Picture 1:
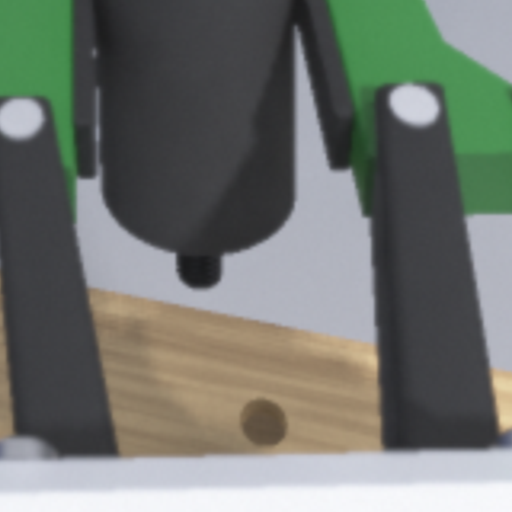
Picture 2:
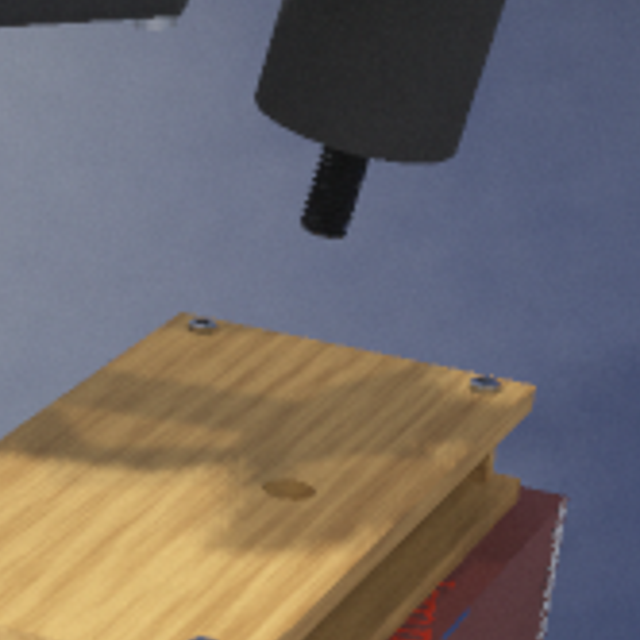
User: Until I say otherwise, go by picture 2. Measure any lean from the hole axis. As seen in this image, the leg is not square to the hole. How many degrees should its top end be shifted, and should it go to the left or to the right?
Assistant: 10 degrees, to the left

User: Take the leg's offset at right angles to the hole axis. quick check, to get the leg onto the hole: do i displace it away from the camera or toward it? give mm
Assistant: toward the camera, 8.6 mm
